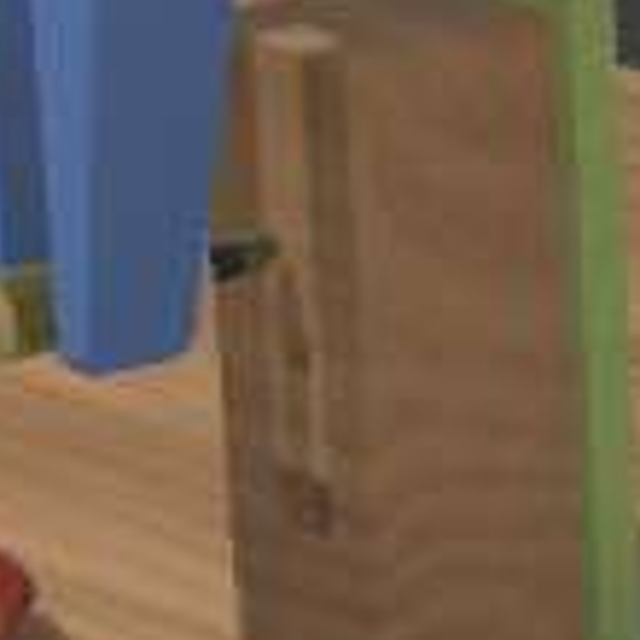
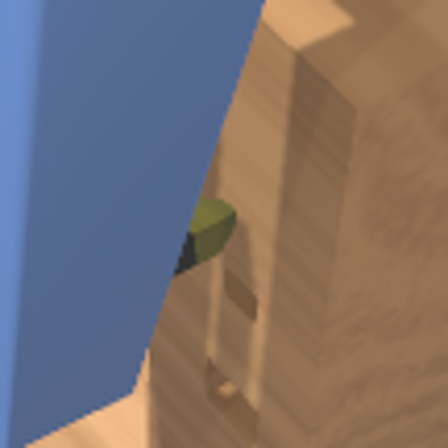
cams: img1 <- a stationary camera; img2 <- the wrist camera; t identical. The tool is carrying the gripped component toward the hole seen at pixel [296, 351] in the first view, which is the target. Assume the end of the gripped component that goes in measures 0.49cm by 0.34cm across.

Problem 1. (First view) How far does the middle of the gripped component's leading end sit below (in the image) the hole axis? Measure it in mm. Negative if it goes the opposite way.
-11
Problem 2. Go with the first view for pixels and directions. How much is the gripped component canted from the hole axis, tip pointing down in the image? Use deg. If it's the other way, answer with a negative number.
0
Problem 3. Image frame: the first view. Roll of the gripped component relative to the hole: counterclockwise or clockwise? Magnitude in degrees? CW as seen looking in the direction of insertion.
Hard to tell from this view: somewhere between 0° and 28° counterclockwise. A closer look or another angle would help.
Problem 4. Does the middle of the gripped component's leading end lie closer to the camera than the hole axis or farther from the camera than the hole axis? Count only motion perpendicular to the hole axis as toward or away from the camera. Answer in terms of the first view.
closer
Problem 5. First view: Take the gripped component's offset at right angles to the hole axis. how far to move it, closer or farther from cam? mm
farther, 3 mm
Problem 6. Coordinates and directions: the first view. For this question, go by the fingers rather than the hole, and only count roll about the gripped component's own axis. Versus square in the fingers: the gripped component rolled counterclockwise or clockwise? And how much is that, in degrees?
Unclear from this view: probably between 10° clockwise and 18° counterclockwise. I'd look again from closer, or from another side.
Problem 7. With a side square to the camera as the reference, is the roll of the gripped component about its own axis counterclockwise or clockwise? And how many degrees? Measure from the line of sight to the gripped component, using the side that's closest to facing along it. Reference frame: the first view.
Hard to tell from this view: somewhere between 33° clockwise and 20° counterclockwise. A closer look or another angle would help.
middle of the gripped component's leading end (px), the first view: (273, 246)
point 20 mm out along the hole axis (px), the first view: (132, 397)
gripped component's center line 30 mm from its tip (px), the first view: (22, 312)
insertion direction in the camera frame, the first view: [0.80, -0.26, 0.53]
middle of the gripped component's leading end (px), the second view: (230, 211)
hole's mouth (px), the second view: (240, 295)
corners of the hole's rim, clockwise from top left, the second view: (225, 264), (258, 300), (255, 326), (223, 291)
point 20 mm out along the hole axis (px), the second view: (59, 391)
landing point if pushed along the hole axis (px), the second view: (243, 204)
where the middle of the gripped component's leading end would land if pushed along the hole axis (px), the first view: (284, 243)
